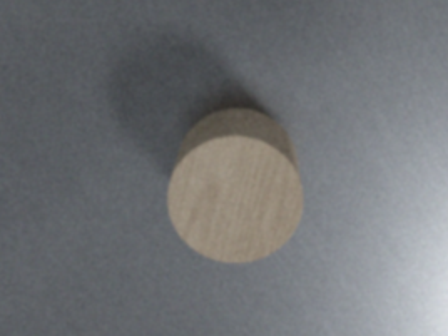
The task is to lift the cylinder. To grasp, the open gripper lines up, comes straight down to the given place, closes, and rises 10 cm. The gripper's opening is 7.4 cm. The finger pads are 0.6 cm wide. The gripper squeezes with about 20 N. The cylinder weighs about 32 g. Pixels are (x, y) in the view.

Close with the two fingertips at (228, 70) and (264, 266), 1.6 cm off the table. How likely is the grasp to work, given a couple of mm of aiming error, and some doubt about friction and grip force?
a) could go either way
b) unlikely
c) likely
c
